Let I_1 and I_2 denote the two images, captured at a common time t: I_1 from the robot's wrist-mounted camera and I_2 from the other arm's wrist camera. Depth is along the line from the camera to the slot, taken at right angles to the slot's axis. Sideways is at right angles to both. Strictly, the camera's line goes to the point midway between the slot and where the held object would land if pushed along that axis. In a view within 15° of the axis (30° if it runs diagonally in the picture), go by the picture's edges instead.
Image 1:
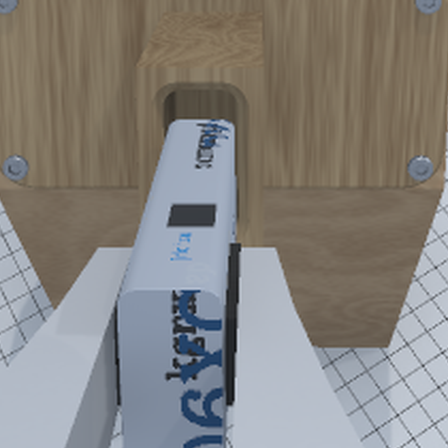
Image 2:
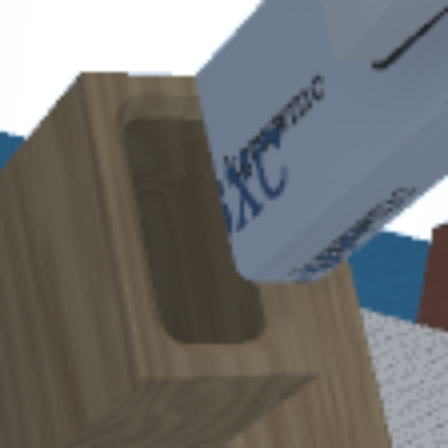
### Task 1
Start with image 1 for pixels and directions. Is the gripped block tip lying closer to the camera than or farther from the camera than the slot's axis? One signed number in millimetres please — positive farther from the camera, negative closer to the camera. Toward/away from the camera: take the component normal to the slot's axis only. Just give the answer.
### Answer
0
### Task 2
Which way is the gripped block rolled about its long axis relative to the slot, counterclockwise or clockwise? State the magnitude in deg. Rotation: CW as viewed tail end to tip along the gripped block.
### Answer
0°
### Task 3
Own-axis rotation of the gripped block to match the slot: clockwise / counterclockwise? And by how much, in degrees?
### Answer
0°
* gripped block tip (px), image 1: (202, 191)
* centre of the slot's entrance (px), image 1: (200, 166)
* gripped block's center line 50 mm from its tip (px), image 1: (174, 380)
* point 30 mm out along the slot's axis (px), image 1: (187, 246)
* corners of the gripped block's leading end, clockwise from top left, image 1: (168, 119), (234, 119), (235, 260), (171, 260)
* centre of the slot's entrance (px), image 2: (201, 221)
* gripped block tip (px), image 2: (259, 173)
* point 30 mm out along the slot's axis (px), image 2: (347, 82)
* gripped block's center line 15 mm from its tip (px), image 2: (335, 101)
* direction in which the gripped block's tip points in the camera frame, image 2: [-0.42, 0.36, 0.83]
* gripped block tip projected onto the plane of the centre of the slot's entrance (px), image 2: (209, 220)
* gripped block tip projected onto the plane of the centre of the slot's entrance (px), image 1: (206, 165)
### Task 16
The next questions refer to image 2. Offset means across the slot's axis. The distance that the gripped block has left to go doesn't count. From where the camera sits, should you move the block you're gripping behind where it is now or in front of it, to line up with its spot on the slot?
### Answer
In front
